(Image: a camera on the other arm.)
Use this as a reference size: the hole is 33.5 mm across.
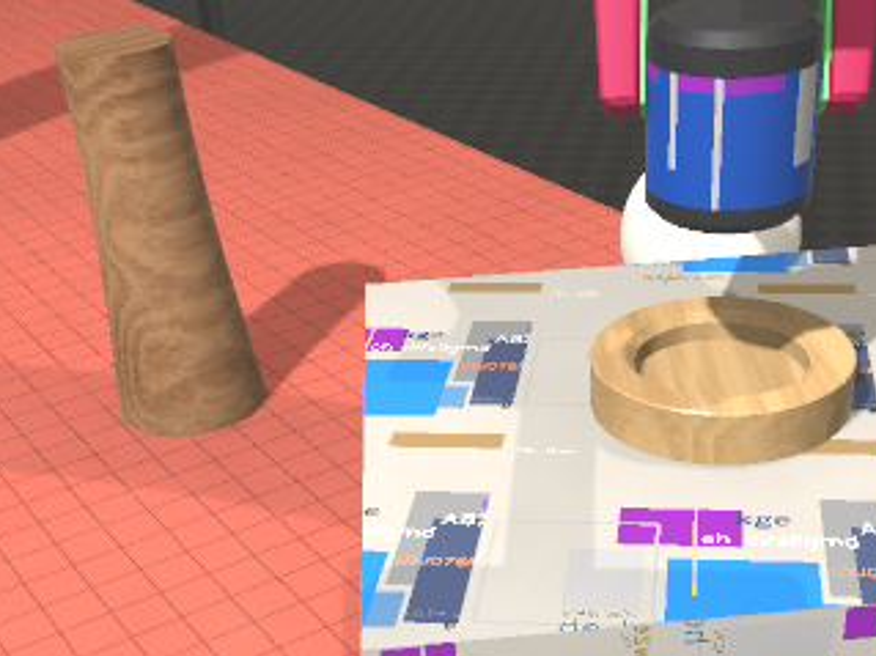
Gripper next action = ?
It's lined up and straight, so slide it straight in.
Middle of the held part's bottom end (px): (726, 207)
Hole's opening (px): (721, 350)
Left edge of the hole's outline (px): (634, 348)
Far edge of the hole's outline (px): (723, 313)
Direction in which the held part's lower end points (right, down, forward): [0.04, 0.79, 0.62]
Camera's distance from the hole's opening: 26.2 cm
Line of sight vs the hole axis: 64.3 degrees
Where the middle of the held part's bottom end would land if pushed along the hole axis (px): (719, 348)
